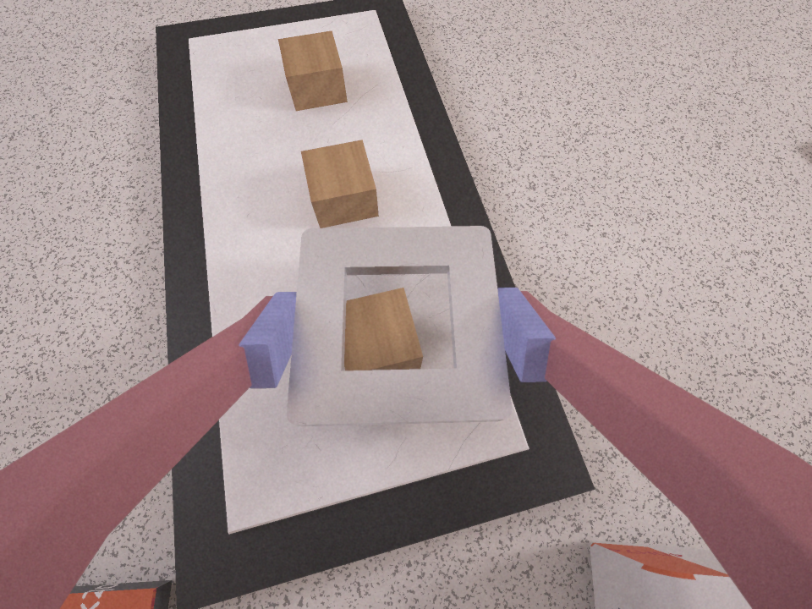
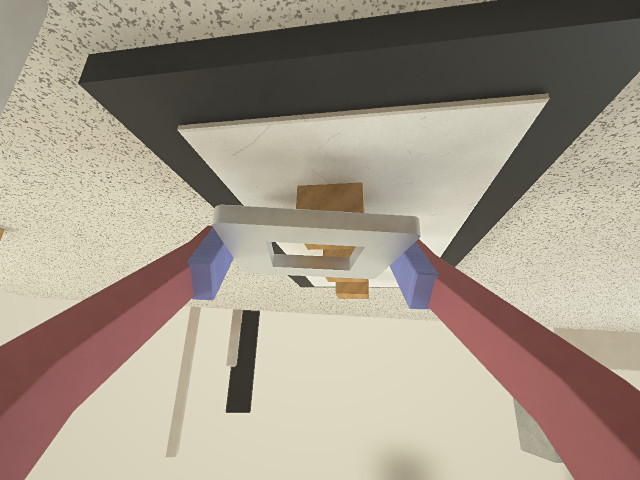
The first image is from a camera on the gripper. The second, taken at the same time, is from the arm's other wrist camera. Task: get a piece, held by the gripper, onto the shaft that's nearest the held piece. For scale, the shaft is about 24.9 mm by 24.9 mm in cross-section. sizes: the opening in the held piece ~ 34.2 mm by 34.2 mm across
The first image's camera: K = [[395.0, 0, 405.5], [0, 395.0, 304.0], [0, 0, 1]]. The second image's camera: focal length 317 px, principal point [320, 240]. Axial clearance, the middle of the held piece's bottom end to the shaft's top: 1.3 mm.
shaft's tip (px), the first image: [376, 329]
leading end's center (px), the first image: [398, 321]
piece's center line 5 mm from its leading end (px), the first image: [398, 316]
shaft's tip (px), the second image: [332, 239]
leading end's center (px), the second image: [314, 243]
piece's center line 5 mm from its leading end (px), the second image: [313, 255]
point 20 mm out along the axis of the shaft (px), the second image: [331, 289]
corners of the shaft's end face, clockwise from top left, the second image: [294, 229], [363, 227], [364, 248], [307, 249]
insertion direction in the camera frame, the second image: [0.03, -0.94, 0.33]
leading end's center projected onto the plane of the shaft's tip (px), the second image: [314, 240]
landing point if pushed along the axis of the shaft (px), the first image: [398, 323]

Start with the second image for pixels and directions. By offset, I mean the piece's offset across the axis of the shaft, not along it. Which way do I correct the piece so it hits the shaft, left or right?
right

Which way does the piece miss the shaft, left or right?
left

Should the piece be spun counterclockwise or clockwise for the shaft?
Counterclockwise

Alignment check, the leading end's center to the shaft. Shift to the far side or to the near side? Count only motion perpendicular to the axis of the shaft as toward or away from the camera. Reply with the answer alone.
near side

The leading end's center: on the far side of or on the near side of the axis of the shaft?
far side

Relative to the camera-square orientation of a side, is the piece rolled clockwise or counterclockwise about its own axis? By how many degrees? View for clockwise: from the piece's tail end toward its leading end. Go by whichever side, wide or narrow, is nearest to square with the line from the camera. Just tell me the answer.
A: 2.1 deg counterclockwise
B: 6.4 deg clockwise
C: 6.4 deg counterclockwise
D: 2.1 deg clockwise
D

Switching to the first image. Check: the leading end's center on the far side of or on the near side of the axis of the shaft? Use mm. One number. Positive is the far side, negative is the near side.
+1.5

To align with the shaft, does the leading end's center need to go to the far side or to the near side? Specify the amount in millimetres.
near side, 1.5 mm
